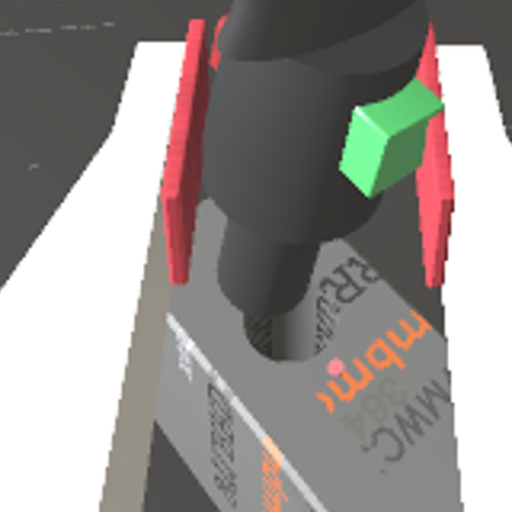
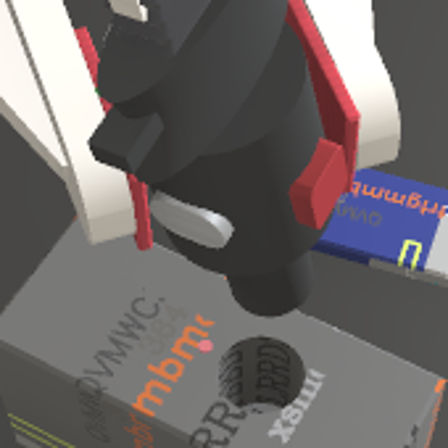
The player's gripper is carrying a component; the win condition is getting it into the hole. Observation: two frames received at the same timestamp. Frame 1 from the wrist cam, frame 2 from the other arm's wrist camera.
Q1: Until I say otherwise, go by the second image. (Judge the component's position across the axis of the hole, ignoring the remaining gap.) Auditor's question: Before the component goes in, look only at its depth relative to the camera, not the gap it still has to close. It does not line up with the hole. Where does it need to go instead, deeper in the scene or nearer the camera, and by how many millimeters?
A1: Nearer the camera, 5 mm
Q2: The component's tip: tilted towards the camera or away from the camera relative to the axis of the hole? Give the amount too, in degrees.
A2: 5 degrees away
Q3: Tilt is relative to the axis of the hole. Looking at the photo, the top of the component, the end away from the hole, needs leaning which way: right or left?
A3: right
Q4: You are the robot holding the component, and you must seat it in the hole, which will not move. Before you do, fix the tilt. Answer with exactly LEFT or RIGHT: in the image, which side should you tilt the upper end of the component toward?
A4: RIGHT
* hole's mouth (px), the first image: (290, 317)
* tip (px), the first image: (262, 276)
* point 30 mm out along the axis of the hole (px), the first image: (290, 158)
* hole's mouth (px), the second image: (261, 374)
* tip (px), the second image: (272, 281)
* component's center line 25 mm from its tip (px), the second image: (240, 172)
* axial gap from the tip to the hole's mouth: 15 mm
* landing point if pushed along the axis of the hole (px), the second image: (271, 341)
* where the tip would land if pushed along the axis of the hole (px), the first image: (264, 351)
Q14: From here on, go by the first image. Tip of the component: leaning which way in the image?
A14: Left
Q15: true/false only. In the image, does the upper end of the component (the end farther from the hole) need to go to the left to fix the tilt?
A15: true
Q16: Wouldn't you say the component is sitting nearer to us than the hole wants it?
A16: Yes
